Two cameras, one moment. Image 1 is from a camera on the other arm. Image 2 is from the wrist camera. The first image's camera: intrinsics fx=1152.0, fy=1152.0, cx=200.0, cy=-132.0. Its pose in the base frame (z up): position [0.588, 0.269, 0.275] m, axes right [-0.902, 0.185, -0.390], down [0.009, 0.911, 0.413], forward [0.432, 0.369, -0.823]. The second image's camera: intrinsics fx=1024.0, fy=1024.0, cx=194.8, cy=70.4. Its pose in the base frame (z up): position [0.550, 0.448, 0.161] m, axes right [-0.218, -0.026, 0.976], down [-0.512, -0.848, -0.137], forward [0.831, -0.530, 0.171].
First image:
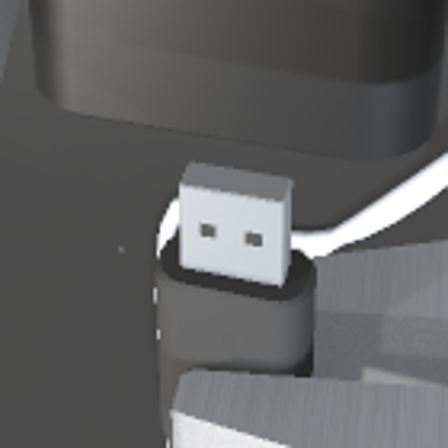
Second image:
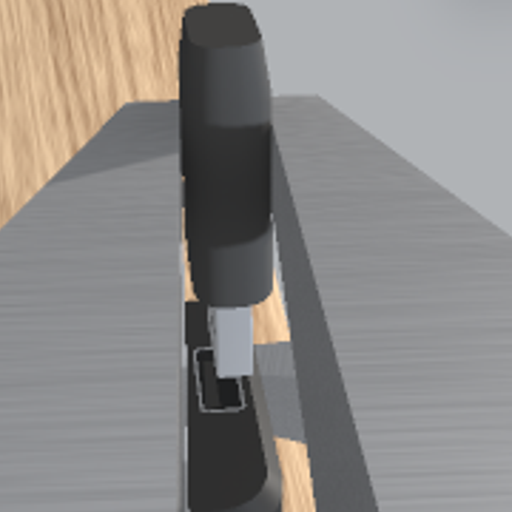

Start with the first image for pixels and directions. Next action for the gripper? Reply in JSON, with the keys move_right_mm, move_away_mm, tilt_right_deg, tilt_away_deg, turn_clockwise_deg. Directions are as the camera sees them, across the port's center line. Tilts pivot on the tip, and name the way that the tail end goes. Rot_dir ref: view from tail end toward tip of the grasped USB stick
{"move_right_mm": -3.3, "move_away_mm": 2.3, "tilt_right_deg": 0, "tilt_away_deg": 0, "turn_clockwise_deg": 0}
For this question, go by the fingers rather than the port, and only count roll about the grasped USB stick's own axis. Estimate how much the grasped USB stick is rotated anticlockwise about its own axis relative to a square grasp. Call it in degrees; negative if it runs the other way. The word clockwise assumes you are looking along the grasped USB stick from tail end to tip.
4
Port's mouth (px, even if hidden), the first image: (205, 112)
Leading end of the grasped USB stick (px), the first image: (235, 181)
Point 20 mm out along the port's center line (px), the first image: (207, 252)
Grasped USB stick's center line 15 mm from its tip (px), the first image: (235, 283)
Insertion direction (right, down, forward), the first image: [-0.01, -0.91, -0.41]
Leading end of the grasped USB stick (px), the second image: (230, 347)
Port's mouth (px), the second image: (218, 378)
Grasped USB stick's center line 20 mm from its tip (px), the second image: (226, 210)
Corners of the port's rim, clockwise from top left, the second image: (195, 350), (231, 347), (242, 407), (203, 411)
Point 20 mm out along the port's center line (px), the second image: (213, 249)
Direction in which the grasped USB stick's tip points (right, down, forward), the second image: [0.04, 0.93, 0.37]
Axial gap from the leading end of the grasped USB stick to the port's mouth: 8 mm
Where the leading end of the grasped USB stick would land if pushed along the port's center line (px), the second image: (231, 395)
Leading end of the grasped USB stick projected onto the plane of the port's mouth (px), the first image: (235, 125)
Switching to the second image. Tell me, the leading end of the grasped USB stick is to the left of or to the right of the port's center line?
Right
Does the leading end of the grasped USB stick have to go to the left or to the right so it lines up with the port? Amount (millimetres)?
Left, 2 mm
